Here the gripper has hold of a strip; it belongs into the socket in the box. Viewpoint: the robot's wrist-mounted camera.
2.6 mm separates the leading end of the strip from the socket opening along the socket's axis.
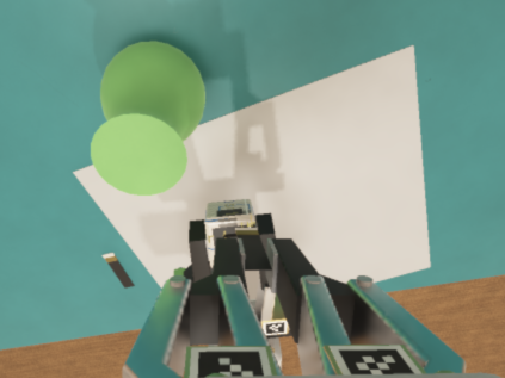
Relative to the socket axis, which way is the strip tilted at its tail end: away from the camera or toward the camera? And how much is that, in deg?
Toward, 5.7 degrees
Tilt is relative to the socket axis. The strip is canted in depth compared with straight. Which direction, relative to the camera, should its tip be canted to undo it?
Toward the camera
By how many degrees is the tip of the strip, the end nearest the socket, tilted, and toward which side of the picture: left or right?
2.4° to the left
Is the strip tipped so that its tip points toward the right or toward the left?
Its tip points toward the left.
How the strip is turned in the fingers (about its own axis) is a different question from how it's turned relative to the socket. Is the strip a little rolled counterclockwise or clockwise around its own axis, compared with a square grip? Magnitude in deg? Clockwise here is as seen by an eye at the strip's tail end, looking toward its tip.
0.0 degrees
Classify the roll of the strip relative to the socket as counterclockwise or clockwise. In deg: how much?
Clockwise, 7.1 degrees
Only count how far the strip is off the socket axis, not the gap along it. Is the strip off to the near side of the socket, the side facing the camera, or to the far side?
near
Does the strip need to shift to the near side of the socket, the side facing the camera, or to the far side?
far
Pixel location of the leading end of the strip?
(245, 228)
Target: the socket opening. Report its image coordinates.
(234, 235)
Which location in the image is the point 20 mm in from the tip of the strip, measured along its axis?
(250, 243)
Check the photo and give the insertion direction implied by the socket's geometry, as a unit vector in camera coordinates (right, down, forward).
[-0.02, -0.35, 0.94]
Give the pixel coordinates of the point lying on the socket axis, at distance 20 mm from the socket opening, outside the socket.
(236, 254)
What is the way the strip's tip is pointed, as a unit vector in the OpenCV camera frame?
[-0.05, -0.25, 0.97]
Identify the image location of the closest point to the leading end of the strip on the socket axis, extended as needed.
(235, 237)
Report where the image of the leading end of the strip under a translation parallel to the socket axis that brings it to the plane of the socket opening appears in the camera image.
(245, 226)
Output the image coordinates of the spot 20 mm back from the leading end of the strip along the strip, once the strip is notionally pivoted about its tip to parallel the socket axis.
(248, 247)
